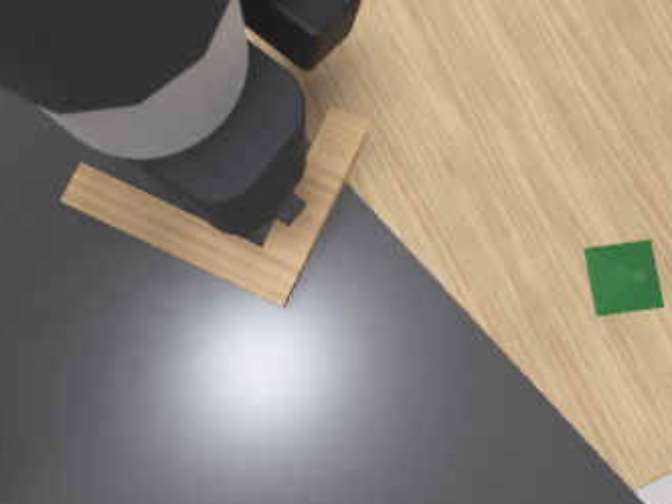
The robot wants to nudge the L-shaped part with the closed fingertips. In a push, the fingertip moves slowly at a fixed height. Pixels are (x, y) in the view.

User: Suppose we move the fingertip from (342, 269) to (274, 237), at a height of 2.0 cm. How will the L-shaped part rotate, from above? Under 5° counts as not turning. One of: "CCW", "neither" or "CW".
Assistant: neither
